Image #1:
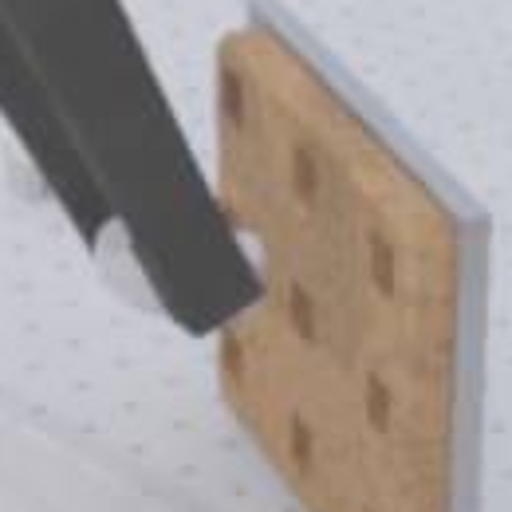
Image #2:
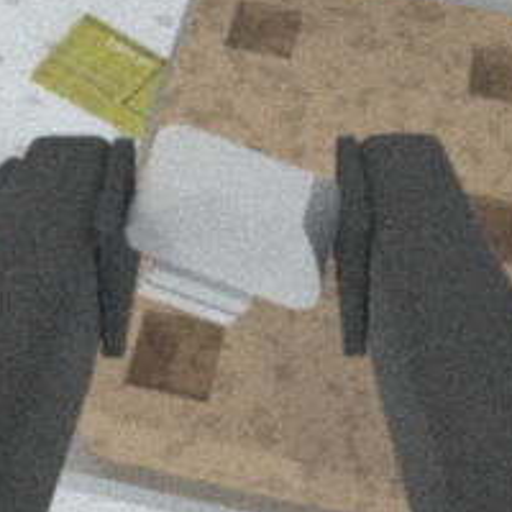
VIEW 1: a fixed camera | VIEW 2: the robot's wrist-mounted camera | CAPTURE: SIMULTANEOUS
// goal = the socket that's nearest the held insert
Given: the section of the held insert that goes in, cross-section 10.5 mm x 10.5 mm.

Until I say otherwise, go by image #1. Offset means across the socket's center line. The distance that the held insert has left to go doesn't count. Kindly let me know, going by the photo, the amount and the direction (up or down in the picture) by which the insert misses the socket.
Up, 1.8 mm

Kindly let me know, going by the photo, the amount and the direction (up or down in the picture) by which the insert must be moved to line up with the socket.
Down, 1.8 mm

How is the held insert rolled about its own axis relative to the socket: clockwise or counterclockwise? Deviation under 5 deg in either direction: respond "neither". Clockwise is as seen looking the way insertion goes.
neither

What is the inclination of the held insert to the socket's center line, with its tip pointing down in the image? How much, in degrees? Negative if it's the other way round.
17

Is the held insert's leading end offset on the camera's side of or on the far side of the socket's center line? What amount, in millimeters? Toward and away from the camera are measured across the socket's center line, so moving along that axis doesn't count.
Far side, 1.5 mm

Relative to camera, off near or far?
Far

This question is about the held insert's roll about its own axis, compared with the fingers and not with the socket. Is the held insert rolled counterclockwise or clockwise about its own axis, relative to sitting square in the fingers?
Clockwise

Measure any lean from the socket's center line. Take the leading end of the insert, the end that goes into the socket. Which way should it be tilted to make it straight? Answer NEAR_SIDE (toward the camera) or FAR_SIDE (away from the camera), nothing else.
FAR_SIDE

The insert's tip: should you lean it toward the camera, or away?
away
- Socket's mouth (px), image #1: (382, 263)
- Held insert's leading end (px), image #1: (255, 274)
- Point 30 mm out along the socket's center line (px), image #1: (223, 290)
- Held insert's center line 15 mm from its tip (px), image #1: (171, 262)
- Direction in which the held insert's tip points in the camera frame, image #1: [0.95, 0.13, 0.27]
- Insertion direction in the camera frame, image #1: [0.91, -0.17, 0.39]
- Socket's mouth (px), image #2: (176, 354)
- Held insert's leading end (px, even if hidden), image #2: (196, 266)
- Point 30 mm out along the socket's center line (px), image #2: (180, 222)
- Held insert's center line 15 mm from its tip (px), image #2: (229, 225)
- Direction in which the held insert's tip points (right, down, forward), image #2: [-0.27, 0.44, 0.86]
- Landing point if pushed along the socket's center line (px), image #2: (191, 363)
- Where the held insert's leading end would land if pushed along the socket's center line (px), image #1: (377, 254)
